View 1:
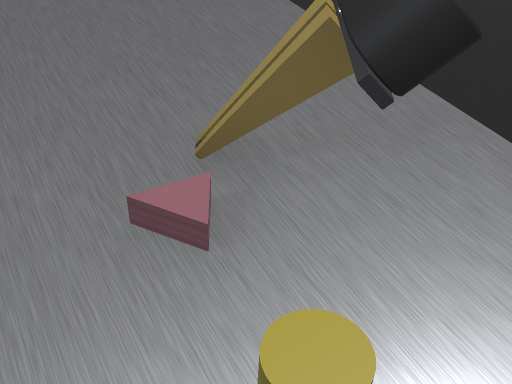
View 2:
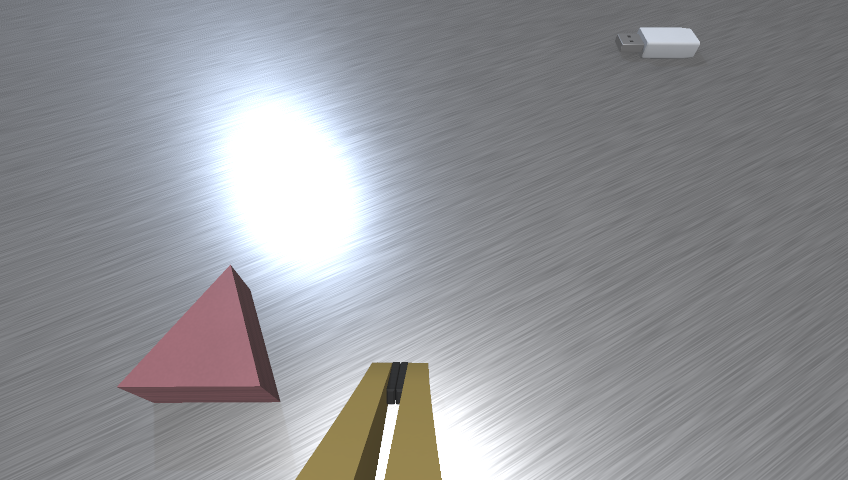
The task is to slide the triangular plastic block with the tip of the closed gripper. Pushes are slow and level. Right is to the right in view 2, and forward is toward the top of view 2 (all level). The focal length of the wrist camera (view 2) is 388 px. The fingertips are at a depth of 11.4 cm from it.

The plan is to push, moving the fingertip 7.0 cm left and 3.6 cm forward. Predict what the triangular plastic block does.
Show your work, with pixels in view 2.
The push goes from [400, 368] to [206, 266].
In view 2, it goes mostly left.
The center of mass is at [217, 350]. Projected to the push's height, it's at [222, 354].
The push's line passes above the center of mass.
Pushing left, above the center of mass, turns it counterclockwise.
Answer: It slides, and turns counterclockwise by about 20° (seen from above).
